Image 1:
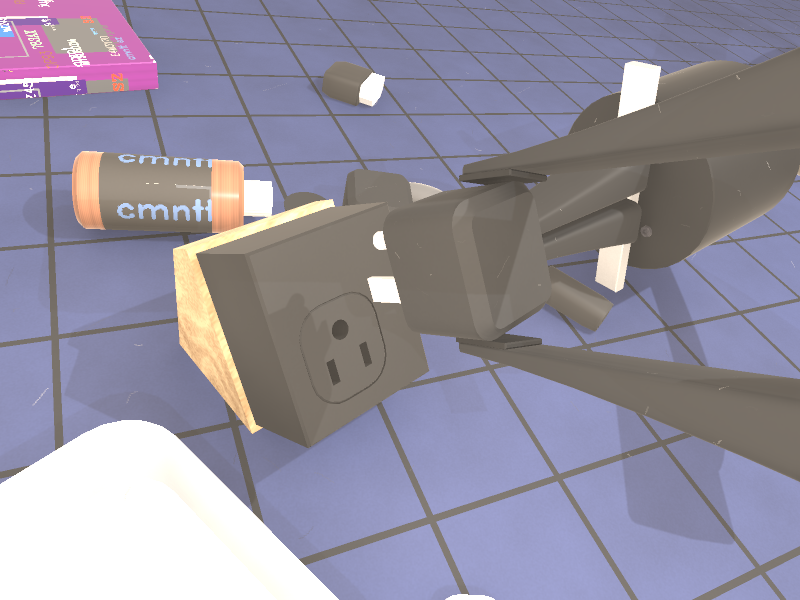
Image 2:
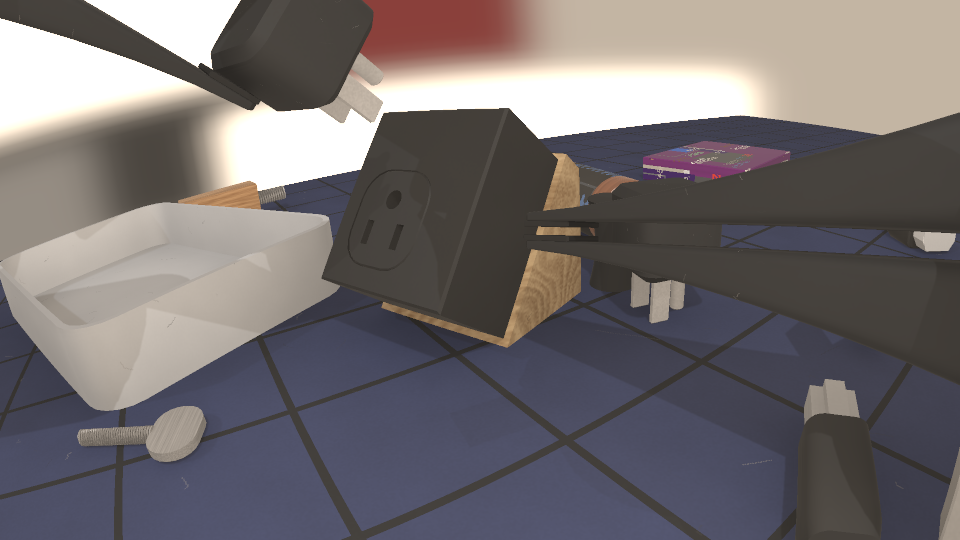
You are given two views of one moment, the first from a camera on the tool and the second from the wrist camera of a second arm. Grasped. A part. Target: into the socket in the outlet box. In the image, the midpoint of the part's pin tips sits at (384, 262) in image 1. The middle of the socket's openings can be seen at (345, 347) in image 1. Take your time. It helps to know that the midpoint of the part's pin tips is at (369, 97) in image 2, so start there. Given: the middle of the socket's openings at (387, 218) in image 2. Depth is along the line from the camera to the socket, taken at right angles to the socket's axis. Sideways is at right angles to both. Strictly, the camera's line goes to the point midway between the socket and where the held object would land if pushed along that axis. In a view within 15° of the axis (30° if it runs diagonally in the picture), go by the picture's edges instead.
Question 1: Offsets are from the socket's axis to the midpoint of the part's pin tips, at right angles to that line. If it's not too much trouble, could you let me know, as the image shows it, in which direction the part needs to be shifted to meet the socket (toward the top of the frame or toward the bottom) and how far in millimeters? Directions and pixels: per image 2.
Toward the bottom of the frame, 25.9 mm
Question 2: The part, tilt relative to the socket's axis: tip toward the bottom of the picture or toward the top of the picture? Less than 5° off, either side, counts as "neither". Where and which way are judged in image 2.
neither
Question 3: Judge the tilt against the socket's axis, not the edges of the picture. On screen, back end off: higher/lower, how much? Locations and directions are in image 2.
Higher, 1.7°
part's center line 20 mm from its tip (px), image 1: (439, 261)
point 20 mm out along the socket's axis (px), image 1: (388, 356)
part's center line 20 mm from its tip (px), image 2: (317, 56)
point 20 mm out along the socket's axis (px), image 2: (338, 191)
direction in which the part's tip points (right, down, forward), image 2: [0.52, 0.32, 0.79]
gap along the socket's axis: 24.5 mm
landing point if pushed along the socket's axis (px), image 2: (424, 138)
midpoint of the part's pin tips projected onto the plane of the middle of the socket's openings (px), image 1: (330, 261)
